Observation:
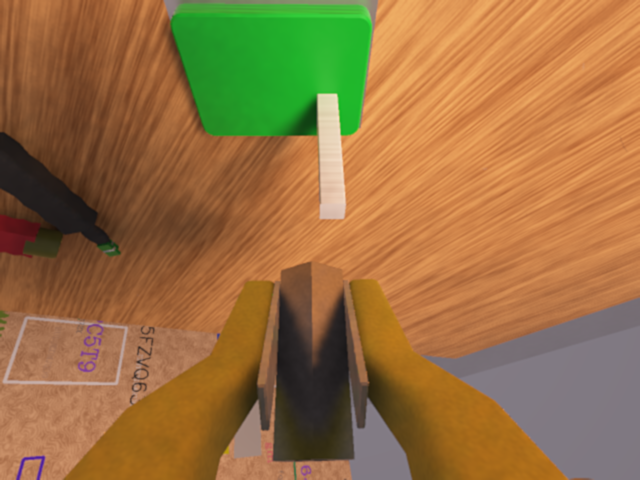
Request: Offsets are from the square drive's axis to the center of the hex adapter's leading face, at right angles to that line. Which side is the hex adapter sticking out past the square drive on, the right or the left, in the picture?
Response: left
